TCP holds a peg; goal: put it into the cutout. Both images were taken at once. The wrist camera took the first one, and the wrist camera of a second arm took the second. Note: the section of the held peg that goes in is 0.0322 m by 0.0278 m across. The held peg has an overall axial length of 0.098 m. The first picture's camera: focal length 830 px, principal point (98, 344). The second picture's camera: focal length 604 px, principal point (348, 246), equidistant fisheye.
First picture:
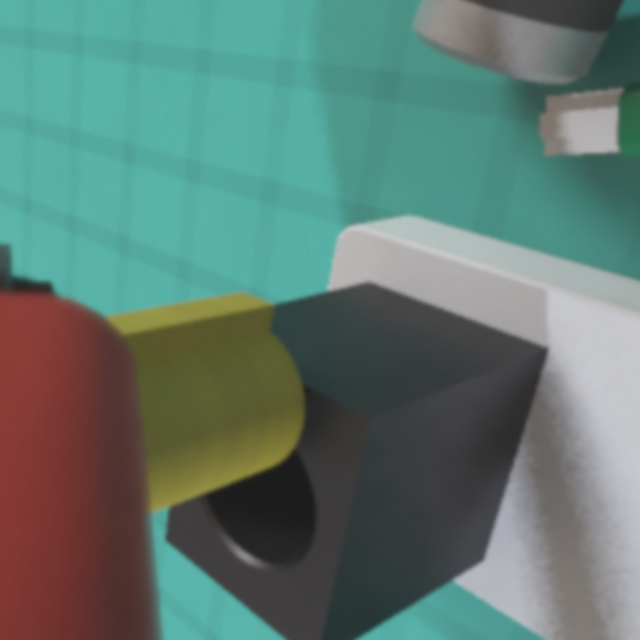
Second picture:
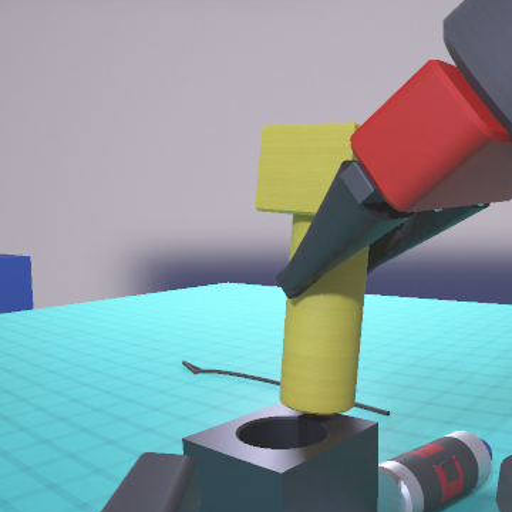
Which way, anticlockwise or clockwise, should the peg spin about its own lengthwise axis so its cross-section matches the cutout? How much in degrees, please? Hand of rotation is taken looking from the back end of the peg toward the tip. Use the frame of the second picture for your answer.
clockwise, 0.5 degrees
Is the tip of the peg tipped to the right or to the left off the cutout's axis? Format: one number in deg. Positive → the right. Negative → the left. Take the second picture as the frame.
-5.4
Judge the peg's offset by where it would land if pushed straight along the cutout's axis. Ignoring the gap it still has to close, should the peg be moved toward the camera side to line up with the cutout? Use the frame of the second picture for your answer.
Yes
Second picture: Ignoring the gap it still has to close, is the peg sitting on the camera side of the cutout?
No
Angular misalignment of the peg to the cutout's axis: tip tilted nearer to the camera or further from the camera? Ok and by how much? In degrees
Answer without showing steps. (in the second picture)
nearer, 0.6 degrees
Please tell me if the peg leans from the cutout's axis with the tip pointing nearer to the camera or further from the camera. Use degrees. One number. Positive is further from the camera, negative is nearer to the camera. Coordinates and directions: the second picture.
-0.6
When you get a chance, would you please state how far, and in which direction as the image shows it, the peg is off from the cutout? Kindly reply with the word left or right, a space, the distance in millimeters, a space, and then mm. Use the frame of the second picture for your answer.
right 12.4 mm
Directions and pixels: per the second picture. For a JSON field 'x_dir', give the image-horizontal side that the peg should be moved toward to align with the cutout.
left
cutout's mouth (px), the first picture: (250, 489)
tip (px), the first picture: (243, 393)
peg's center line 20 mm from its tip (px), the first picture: (165, 416)
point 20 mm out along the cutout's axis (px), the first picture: (171, 522)
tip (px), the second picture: (316, 403)
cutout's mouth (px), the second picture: (282, 431)
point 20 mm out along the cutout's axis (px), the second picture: (280, 375)
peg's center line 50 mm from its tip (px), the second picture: (327, 268)
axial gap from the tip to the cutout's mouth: 4.2 mm
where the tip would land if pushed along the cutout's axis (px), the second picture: (317, 414)
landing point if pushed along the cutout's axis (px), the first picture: (259, 387)
